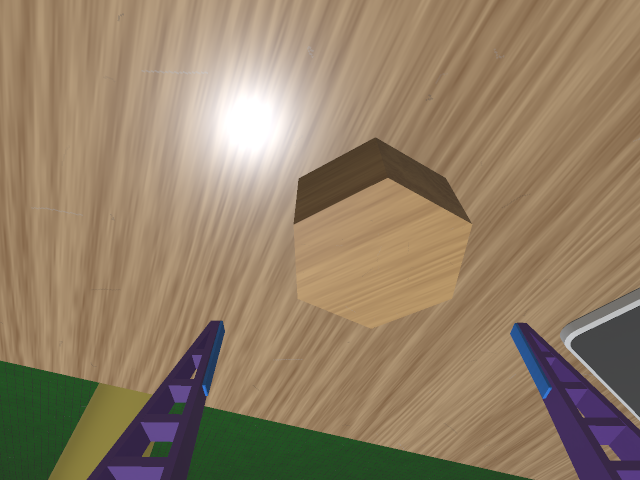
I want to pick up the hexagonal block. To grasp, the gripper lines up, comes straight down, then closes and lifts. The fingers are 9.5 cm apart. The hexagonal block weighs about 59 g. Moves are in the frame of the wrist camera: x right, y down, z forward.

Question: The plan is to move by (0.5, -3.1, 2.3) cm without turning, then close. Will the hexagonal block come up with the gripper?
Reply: Yes

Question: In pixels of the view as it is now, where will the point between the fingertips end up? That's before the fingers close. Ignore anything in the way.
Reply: (372, 234)

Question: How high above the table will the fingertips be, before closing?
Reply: 1.6 cm

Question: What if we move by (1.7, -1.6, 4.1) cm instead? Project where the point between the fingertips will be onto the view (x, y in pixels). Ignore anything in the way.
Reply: (394, 269)

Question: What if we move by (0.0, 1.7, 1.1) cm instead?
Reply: (364, 368)
